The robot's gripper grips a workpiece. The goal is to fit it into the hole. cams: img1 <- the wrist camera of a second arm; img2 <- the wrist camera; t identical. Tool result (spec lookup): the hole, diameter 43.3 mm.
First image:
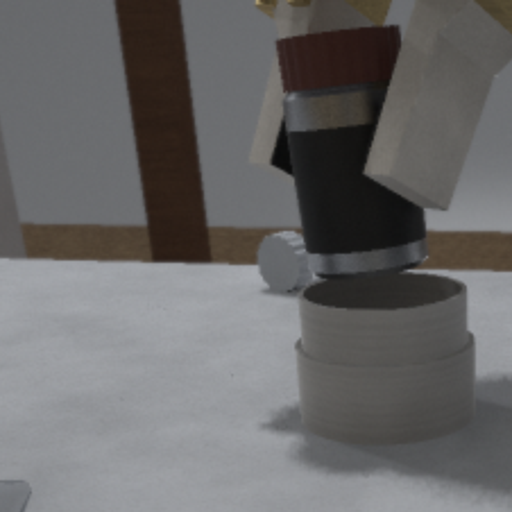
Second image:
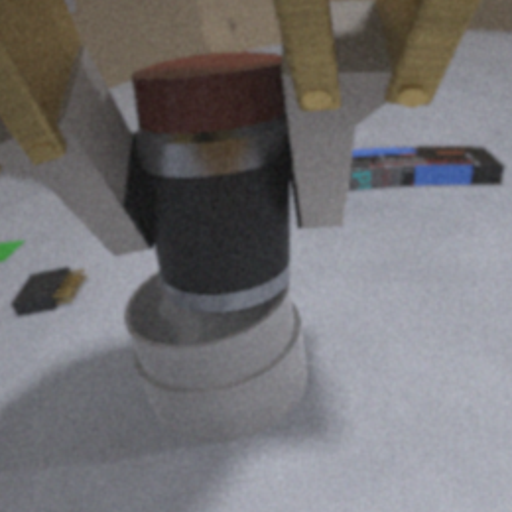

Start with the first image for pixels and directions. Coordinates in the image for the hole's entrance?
(382, 290)

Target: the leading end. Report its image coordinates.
(369, 268)

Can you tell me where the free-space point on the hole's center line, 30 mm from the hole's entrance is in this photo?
(376, 173)

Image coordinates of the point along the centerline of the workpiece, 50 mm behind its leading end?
(342, 70)

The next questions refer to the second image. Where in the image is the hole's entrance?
(204, 293)

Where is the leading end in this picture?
(226, 281)

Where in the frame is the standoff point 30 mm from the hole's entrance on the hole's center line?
(180, 198)

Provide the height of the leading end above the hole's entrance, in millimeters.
4.5 mm

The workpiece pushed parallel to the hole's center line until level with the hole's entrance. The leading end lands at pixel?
(229, 294)

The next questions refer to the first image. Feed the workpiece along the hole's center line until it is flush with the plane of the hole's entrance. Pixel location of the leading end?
(370, 284)

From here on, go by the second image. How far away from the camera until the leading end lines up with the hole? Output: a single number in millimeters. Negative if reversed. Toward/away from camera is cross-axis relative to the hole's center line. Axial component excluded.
+3.9

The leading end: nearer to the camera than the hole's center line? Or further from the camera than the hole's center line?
nearer

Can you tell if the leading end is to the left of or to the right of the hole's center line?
right

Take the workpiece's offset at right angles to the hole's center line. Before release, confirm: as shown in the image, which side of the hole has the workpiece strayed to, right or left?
Right

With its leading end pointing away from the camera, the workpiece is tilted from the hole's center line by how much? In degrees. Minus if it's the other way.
0

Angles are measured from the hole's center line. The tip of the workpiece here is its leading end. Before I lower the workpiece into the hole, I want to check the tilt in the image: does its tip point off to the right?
No

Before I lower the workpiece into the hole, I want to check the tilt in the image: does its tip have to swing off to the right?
Yes
